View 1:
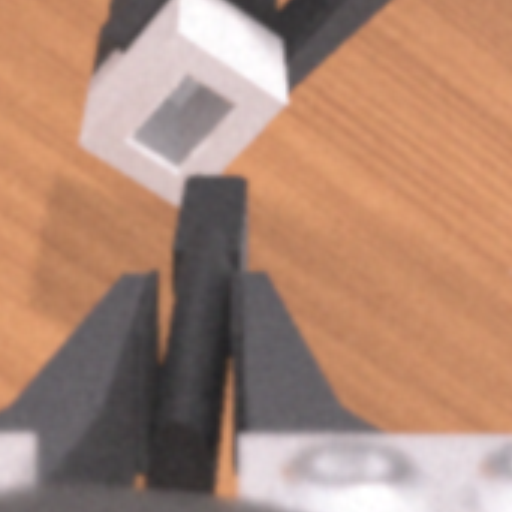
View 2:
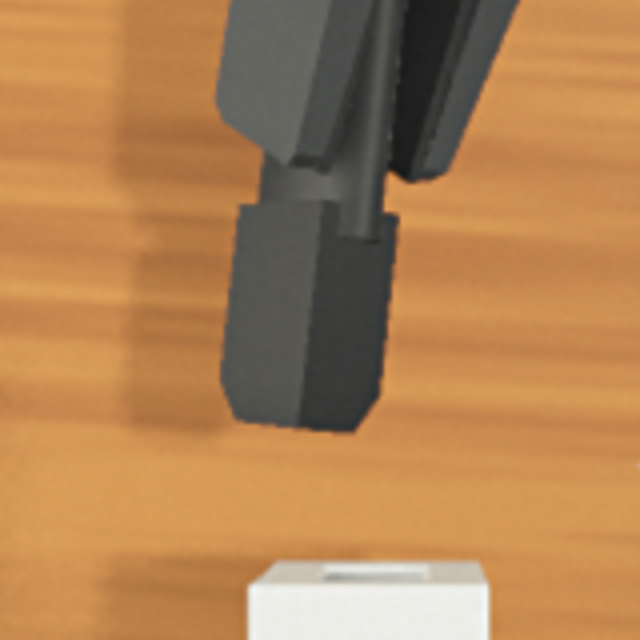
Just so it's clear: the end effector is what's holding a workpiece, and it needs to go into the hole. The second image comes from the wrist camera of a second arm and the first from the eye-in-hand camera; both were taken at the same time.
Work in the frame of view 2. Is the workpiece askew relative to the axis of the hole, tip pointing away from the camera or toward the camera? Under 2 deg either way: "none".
none

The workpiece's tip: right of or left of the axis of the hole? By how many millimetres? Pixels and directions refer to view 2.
7.3 mm left

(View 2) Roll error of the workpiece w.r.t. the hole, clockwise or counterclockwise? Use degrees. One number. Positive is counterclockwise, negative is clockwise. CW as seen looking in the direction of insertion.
39

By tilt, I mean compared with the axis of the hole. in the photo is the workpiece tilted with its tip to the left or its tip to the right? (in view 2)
left

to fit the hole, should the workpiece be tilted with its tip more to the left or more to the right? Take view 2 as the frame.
right
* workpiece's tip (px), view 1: (219, 205)
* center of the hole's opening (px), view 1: (181, 124)
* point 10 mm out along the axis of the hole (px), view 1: (179, 164)
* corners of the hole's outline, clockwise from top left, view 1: (186, 76), (235, 108), (177, 170), (129, 139)
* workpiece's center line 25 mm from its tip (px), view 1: (203, 321)
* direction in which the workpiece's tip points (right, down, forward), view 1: [0.10, -0.38, 0.92]
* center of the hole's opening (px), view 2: (373, 573)
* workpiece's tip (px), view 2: (293, 428)
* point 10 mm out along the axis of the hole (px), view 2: (373, 462)
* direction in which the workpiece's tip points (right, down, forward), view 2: [-0.10, 0.99, -0.06]
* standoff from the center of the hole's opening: 13.1 mm
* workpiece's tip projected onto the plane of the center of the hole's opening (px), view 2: (293, 573)
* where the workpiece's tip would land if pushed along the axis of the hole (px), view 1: (219, 150)

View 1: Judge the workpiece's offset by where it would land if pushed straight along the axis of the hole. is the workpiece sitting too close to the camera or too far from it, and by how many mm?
too far from the camera, 4.5 mm
